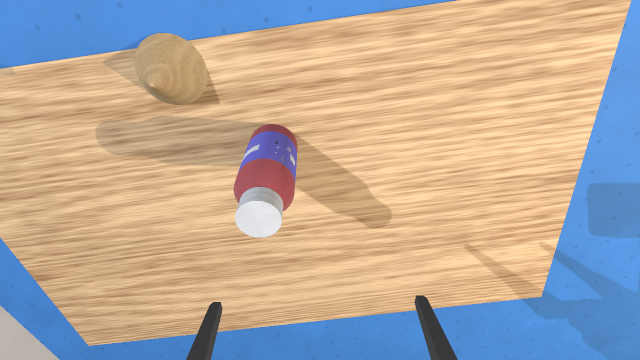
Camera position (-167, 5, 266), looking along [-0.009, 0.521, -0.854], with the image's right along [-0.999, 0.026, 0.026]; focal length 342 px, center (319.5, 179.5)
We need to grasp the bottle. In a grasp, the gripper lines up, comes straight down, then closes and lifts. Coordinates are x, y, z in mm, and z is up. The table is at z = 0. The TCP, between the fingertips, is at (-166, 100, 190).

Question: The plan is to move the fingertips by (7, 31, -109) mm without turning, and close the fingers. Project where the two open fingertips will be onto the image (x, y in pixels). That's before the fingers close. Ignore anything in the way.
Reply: (255, 198) and (354, 195)

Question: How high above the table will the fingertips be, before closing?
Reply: 81 mm

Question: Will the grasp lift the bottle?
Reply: No.
